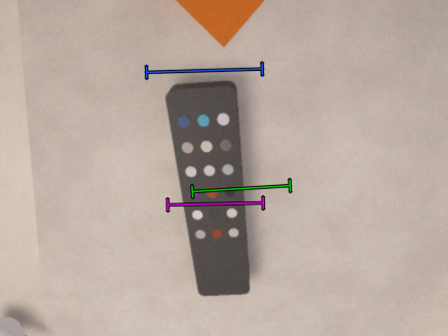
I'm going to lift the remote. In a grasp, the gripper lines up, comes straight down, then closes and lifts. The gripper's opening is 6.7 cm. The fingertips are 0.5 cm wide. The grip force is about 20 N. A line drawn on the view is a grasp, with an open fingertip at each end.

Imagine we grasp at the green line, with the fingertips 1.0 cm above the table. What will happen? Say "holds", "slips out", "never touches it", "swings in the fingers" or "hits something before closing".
hits something before closing
